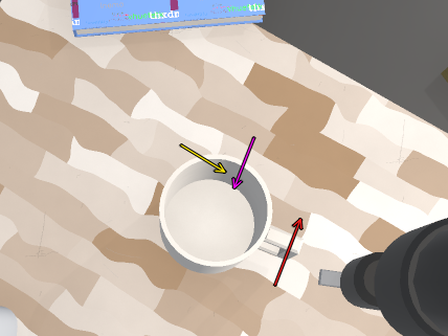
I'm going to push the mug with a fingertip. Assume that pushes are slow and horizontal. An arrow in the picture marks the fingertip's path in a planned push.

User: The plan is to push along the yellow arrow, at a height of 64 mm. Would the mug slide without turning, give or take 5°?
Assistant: No.
